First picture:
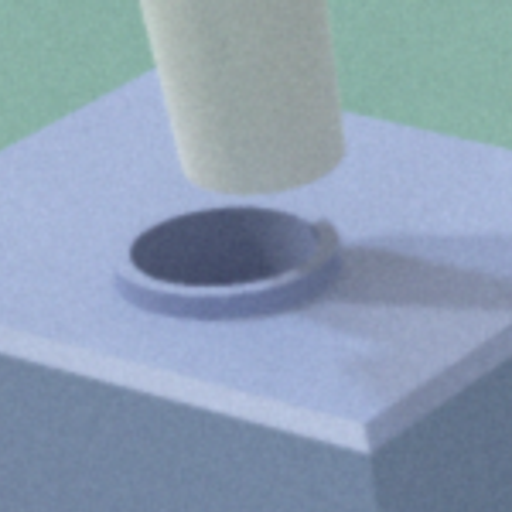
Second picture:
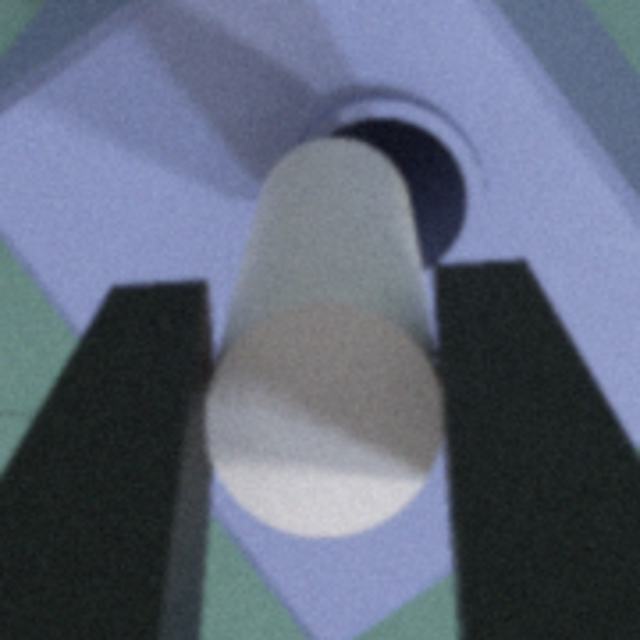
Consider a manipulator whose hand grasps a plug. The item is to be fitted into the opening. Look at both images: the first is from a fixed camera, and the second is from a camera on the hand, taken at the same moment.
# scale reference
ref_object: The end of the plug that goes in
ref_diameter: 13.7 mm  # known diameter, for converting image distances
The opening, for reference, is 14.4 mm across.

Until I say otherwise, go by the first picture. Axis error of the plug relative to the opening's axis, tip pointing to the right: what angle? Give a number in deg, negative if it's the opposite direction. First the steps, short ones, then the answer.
Tip at (264, 155)
10 mm back along its center line: (239, 29)
If it were straight, that would be at (245, 24)
The difference has a component of 6.5 px to the left
At about 13.83 px/mm, that's 6.5 / 13.83 = 0.5 mm
Its tail end leans asin(0.5 / 10) = 3° that way, so its tip points to the right
=> 3
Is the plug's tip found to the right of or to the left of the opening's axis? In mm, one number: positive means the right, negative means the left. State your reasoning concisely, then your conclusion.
Tip at (264, 155), opening at (225, 246)
Gap along the axis ≈ 7.2 mm
Pushed straight in, it lands at (277, 245)
Its miss has a component of 51.7 px to the right
Scale that way ≈ 13.29 px/mm
Offset = 51.7 / 13.29 = 3.9 mm
=> 3.9
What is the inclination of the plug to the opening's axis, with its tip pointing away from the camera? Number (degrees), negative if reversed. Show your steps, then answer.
If it were straight, the plug would be seen about 68° from end-on
It's seen about 63° from end-on
Its tail end leans 68 - 63 = 5° nearer to the camera, so its tip points further from the camera
=> 5
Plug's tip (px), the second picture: (333, 213)
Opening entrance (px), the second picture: (382, 199)
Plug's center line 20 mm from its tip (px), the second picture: (329, 310)
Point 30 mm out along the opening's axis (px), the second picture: (361, 369)
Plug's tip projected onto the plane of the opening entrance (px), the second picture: (340, 179)
